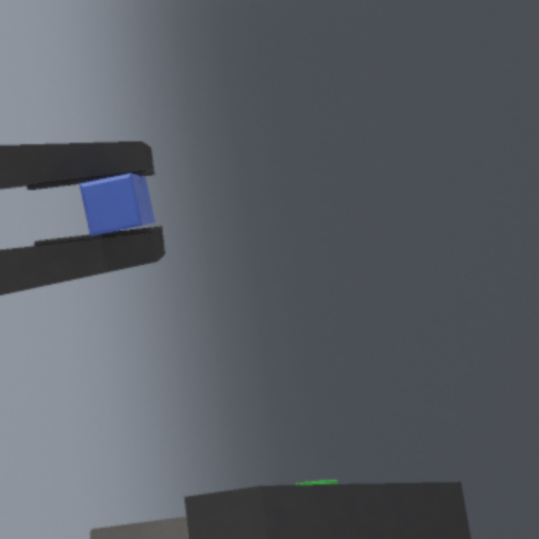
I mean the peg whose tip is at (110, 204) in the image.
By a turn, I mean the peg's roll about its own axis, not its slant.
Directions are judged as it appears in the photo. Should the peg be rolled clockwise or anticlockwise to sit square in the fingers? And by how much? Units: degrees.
5° clockwise
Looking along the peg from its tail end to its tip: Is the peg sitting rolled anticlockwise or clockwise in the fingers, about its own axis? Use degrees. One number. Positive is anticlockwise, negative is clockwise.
-5
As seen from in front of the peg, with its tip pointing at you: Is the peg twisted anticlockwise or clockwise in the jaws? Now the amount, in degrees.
5° anticlockwise
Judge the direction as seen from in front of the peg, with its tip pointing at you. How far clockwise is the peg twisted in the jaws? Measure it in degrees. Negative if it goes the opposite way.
-5
